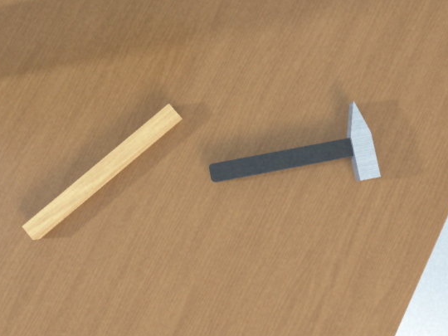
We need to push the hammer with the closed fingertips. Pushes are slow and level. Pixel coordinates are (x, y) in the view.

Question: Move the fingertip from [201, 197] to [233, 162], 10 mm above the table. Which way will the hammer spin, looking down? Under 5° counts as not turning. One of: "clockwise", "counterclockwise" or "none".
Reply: clockwise
